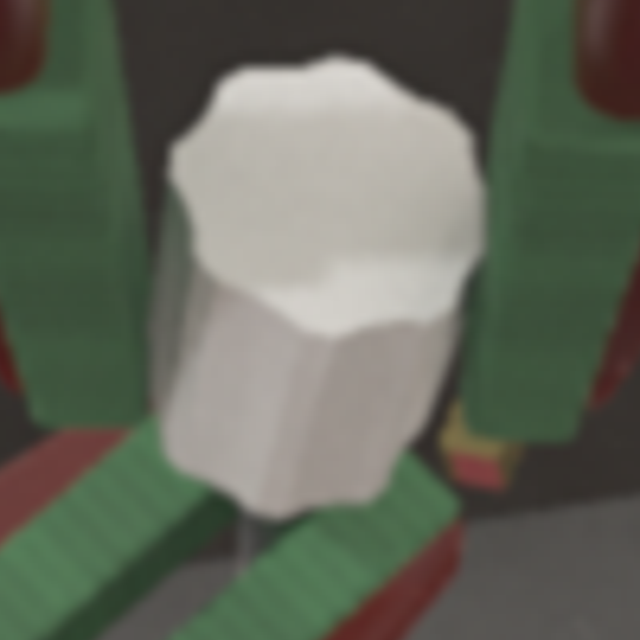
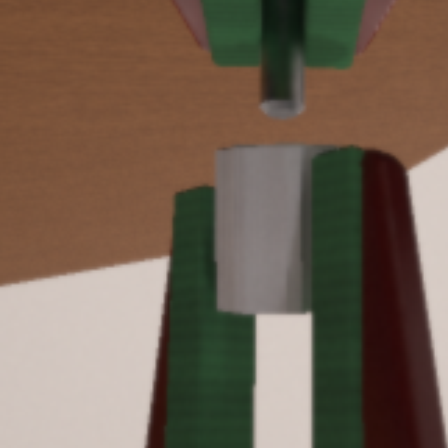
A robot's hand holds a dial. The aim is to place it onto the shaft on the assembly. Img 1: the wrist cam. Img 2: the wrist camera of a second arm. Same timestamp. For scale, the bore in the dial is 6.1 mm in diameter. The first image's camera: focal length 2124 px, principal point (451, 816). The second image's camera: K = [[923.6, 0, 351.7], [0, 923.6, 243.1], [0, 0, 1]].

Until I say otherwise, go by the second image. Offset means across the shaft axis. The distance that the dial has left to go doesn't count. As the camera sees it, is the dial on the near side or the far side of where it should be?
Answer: the far side

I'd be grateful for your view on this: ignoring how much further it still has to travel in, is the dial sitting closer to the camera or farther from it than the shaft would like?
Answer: farther

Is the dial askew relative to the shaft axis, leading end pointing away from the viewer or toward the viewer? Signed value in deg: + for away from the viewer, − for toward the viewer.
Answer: -12.5

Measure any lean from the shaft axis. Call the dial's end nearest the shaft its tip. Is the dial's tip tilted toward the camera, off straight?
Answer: Yes.
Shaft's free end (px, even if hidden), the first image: (274, 436)
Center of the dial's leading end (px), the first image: (283, 393)
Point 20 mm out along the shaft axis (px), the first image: (271, 304)
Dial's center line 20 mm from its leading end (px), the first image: (335, 199)
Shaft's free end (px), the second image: (282, 113)
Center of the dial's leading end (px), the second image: (285, 149)
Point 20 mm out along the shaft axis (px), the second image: (280, 267)
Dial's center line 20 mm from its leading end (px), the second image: (286, 304)
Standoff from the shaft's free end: 4 mm
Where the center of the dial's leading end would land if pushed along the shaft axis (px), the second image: (285, 117)
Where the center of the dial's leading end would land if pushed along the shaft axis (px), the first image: (283, 419)

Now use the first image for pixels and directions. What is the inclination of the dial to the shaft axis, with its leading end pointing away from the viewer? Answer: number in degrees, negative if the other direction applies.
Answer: -9.3

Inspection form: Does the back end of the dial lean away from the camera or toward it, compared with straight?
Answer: The back end leans 9.3° away from the camera.
